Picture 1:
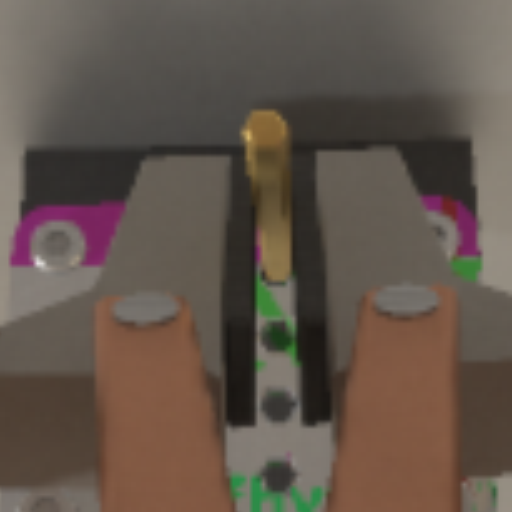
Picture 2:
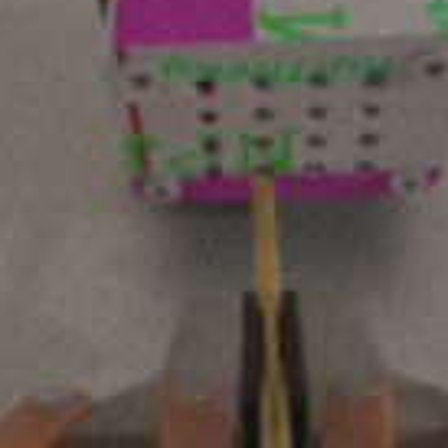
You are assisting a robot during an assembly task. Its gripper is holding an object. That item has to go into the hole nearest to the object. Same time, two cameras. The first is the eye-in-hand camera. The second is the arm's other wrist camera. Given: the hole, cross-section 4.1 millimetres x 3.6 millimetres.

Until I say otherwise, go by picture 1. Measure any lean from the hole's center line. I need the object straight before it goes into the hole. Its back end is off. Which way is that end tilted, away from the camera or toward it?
Toward the camera.

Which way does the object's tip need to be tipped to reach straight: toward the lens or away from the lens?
Toward the lens, by 8°.
